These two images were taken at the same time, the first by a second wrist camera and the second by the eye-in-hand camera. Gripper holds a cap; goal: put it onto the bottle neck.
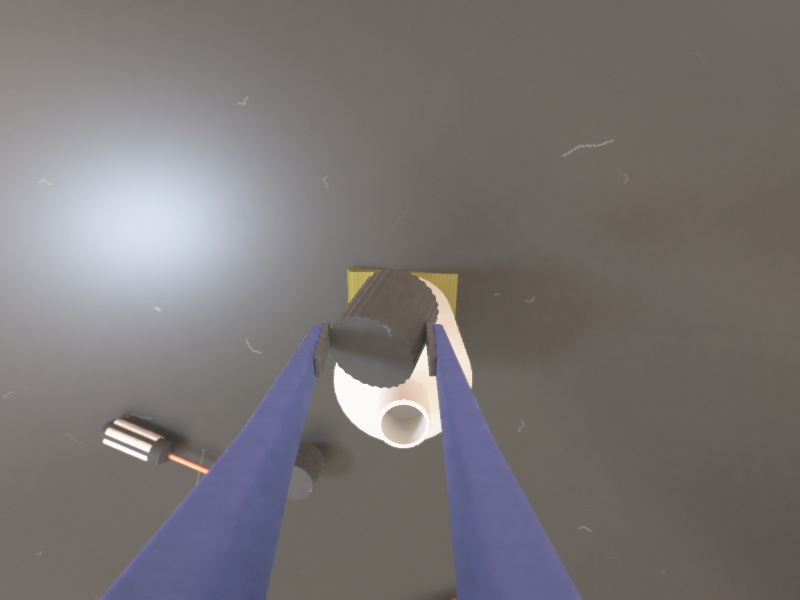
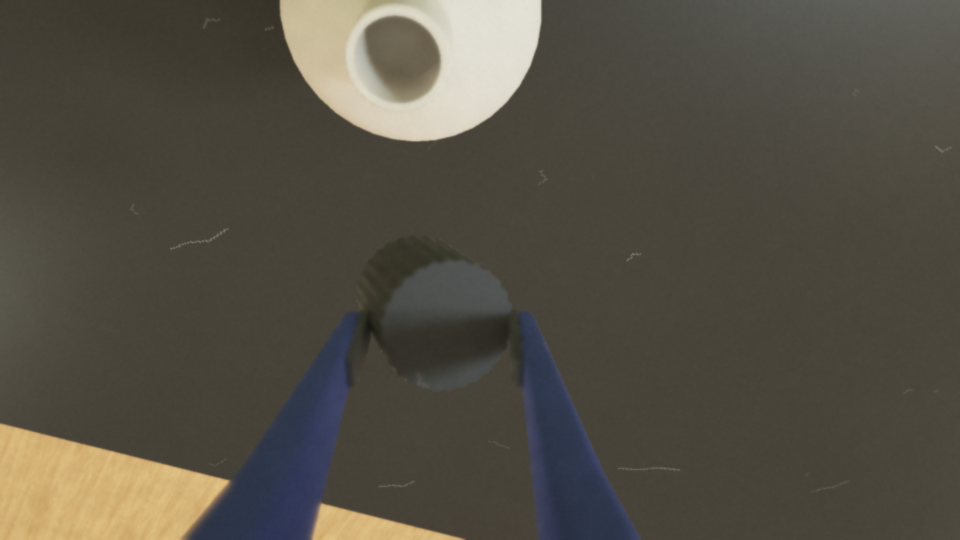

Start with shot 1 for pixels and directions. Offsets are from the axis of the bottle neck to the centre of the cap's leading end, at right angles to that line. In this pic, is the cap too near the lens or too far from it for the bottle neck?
Too near
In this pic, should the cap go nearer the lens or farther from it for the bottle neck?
Farther
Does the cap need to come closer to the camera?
No.
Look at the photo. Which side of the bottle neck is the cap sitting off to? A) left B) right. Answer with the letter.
A
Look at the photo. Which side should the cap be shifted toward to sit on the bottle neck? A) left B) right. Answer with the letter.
B
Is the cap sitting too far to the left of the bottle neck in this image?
Yes
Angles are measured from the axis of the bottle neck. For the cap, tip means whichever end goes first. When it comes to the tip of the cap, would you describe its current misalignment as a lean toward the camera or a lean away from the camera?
Toward
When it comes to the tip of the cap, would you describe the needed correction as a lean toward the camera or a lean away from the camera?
Away
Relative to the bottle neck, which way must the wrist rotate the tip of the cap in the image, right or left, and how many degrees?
Left, 19.8 degrees
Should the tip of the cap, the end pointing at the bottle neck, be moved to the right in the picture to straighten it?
No
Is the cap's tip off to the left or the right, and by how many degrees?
The right, 19.8°
